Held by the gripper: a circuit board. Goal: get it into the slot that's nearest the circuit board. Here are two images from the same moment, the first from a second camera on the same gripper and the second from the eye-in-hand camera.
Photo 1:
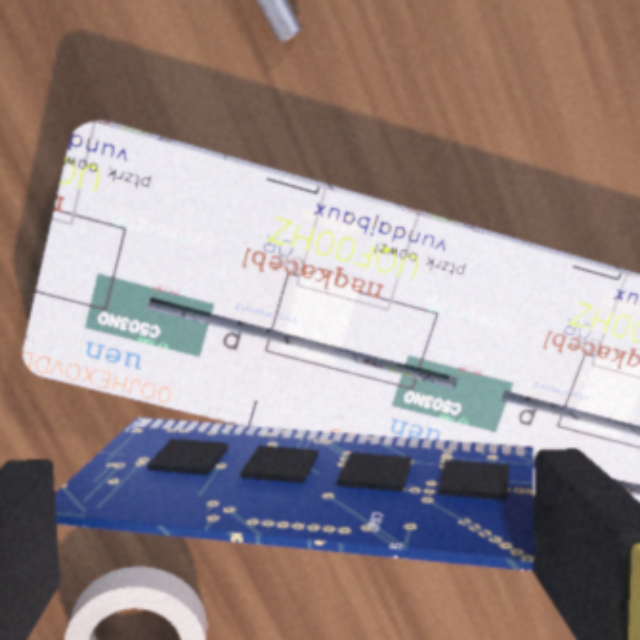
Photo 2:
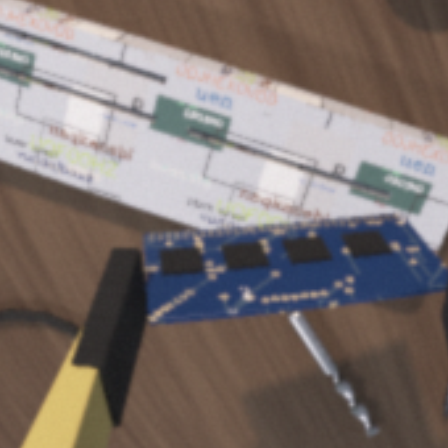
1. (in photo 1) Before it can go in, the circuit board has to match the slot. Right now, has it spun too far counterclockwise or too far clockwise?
counterclockwise
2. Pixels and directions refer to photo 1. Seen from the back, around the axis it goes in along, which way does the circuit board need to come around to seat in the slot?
Clockwise
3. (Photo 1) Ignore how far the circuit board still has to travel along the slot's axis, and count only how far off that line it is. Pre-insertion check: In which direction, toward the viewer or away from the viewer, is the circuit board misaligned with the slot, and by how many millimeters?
Away from the viewer, 2.5 mm
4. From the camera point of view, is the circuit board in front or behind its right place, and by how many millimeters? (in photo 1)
Behind, 2.5 mm
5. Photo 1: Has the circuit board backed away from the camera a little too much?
Yes
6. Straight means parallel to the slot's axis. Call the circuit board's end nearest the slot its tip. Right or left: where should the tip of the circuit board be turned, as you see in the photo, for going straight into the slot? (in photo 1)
left
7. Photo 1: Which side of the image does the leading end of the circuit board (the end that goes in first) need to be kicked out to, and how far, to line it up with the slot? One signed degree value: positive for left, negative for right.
16°
